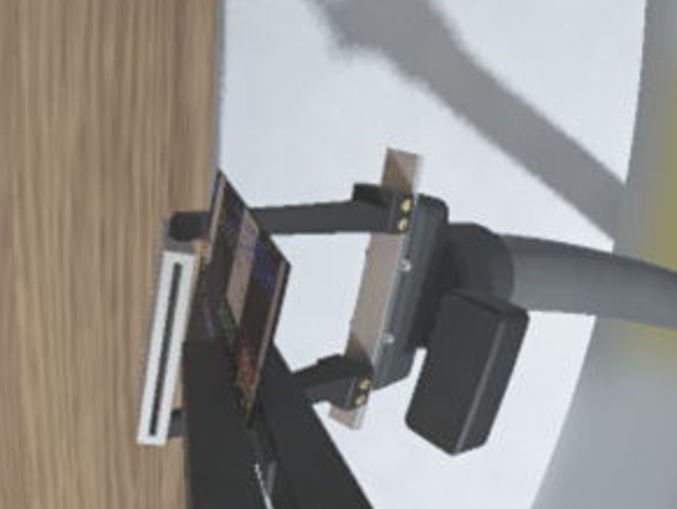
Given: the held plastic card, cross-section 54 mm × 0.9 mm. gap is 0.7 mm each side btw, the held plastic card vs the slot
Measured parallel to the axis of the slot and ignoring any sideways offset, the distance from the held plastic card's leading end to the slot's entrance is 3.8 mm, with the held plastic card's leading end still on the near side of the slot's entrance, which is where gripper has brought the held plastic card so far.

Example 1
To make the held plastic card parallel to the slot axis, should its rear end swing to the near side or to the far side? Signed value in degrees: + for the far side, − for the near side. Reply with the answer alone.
-1
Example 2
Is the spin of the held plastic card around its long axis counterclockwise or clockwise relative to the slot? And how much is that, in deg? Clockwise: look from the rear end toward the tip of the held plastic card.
clockwise, 2°
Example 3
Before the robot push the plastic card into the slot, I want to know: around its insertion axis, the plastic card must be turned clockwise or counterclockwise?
Counterclockwise
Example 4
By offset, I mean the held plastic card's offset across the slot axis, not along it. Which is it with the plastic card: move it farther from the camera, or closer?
Move it farther from the camera, 26.1 mm.
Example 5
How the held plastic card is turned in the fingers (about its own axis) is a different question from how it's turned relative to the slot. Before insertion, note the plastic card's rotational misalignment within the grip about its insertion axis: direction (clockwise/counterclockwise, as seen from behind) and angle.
Clockwise, 8°
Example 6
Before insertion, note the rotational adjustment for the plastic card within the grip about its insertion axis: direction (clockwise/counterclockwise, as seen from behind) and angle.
Counterclockwise, 8°
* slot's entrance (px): (164, 354)
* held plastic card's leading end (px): (200, 266)
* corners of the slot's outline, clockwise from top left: (174, 263), (182, 264), (156, 436), (148, 435)
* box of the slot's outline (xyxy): [148, 263, 182, 436]
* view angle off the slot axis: 24°
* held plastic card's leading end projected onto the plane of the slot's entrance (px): (199, 262)
